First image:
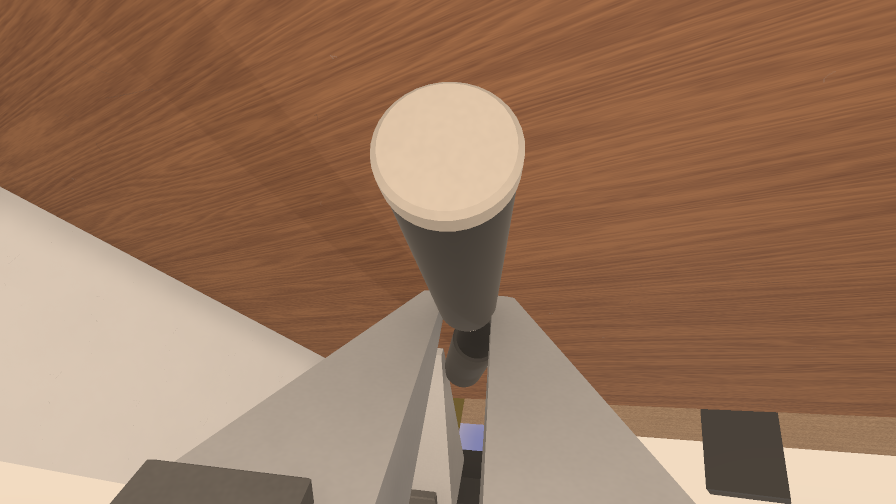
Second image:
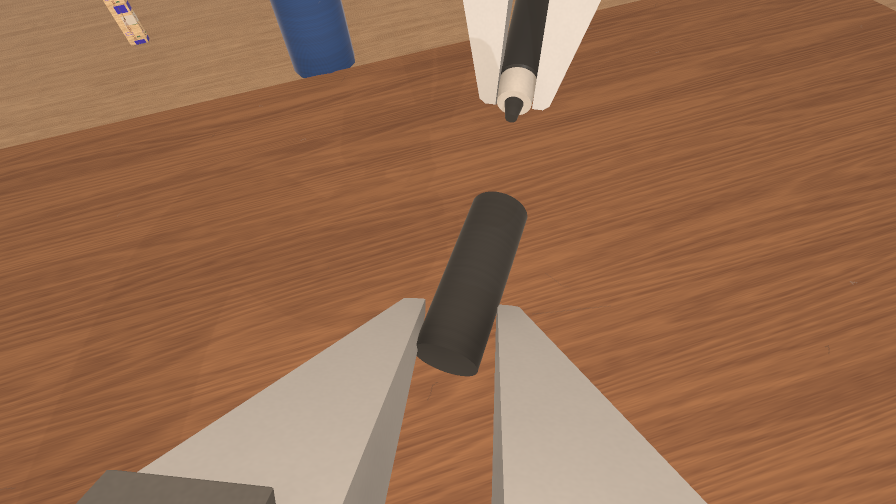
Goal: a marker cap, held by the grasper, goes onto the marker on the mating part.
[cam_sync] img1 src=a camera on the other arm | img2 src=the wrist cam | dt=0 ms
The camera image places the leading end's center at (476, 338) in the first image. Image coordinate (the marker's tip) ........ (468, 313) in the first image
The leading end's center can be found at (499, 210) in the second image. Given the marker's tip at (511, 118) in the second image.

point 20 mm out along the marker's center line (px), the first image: (470, 325)
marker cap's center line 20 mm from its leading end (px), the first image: (469, 353)
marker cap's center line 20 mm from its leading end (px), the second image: (476, 273)
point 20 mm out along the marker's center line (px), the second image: (499, 176)
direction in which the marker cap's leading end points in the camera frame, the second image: [0.33, -0.79, 0.51]
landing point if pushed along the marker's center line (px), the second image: (518, 115)
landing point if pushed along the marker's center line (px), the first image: (476, 322)
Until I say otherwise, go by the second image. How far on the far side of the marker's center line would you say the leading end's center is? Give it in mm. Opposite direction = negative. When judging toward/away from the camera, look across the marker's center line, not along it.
-2
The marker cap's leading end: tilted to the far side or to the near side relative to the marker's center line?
far side
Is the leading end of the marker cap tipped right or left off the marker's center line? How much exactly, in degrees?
right, 7°
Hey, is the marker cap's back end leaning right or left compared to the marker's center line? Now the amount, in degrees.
left, 7°
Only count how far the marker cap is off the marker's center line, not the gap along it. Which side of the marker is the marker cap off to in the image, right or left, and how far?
Right, 2 mm
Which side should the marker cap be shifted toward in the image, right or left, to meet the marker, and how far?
Left, 2 mm
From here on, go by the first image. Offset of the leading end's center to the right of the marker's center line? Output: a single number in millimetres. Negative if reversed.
2
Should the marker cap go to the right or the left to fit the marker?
It should go to the left.
